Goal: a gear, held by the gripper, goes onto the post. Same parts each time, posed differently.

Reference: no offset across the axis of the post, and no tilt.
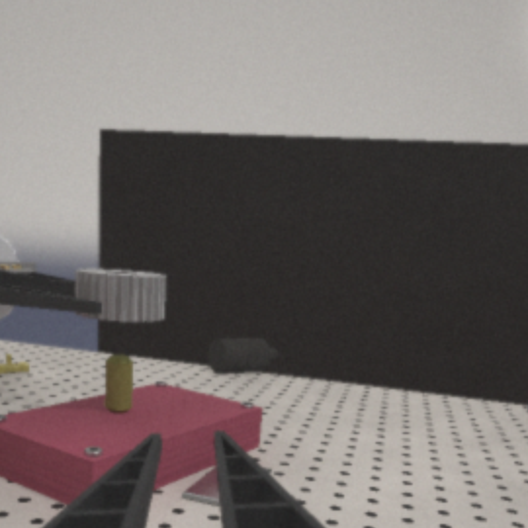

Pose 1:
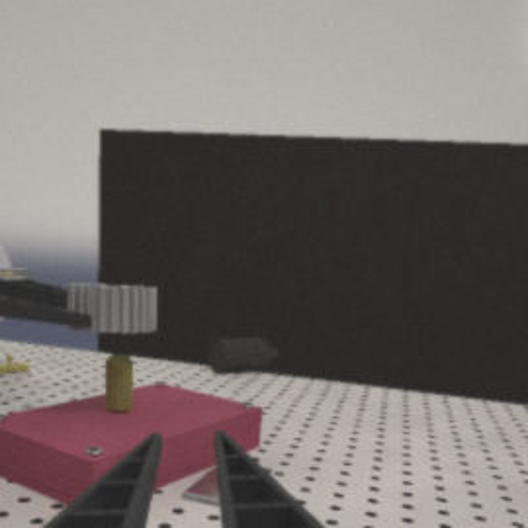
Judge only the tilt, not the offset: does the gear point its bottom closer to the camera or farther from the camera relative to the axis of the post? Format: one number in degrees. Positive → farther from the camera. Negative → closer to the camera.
-4
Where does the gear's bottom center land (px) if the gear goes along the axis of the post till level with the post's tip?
(111, 357)
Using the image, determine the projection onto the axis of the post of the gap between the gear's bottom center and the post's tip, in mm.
11.9 mm

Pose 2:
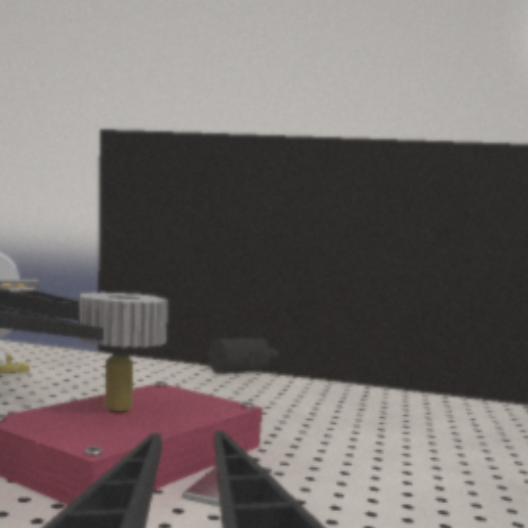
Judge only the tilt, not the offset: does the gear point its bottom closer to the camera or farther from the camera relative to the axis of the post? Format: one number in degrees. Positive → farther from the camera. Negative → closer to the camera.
0
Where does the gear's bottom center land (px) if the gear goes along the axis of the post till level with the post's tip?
(122, 357)
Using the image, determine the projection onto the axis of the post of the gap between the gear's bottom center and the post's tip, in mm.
7.4 mm

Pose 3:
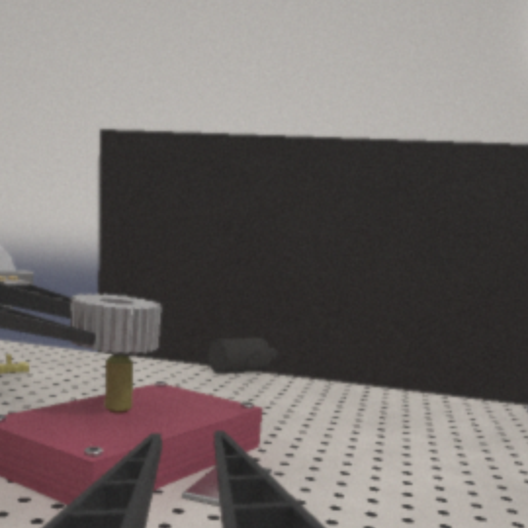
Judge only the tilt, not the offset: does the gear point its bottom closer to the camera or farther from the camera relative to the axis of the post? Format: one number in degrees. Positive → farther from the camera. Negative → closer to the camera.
2
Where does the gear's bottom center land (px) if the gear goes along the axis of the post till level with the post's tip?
(114, 357)
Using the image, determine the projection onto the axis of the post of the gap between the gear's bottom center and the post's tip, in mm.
5.9 mm

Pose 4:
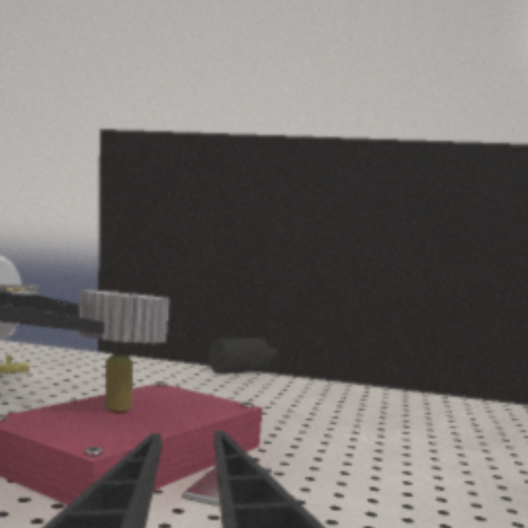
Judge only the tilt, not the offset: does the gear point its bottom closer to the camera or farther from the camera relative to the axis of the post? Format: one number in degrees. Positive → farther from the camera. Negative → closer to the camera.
-3
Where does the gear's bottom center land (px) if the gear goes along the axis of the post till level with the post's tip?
(122, 357)
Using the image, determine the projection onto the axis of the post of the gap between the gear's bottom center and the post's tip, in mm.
8.5 mm

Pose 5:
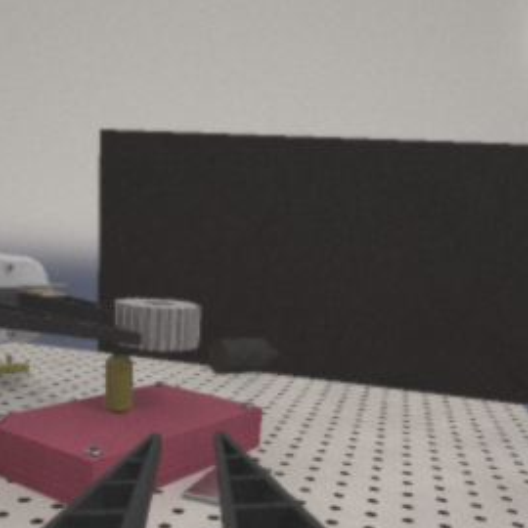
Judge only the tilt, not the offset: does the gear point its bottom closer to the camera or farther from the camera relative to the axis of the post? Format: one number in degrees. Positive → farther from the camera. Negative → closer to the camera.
0
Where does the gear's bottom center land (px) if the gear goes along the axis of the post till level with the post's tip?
(156, 354)
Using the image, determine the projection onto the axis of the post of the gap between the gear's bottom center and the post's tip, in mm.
5.0 mm

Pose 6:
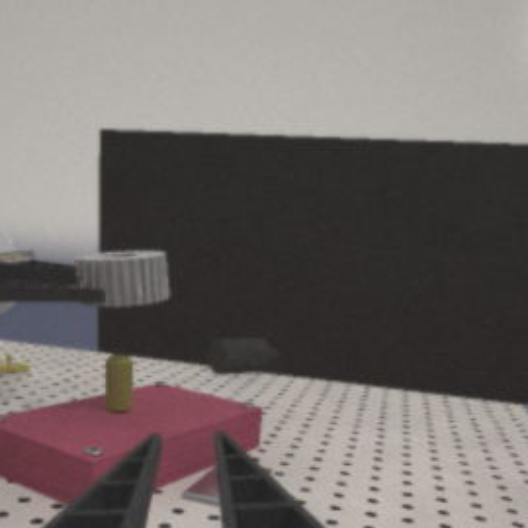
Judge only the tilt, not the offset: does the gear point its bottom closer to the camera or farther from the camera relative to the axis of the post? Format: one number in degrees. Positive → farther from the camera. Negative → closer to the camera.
3
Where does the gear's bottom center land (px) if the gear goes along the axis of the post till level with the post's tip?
(123, 357)
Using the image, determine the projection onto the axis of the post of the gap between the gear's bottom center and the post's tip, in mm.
24.2 mm

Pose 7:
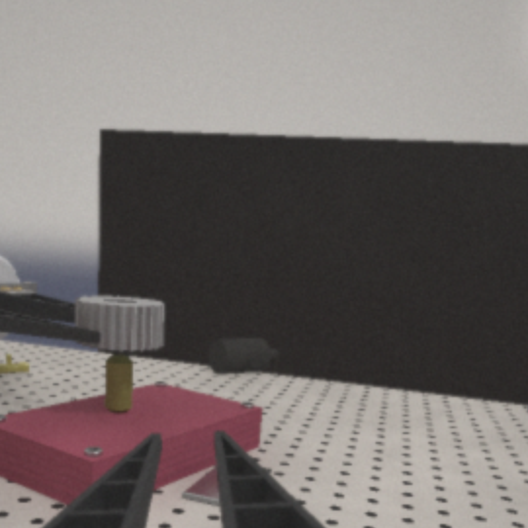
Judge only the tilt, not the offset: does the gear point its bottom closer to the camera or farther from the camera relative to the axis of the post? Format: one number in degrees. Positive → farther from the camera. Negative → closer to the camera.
0
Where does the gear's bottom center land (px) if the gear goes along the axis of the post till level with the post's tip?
(119, 356)
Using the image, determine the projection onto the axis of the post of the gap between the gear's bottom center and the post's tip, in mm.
5.8 mm
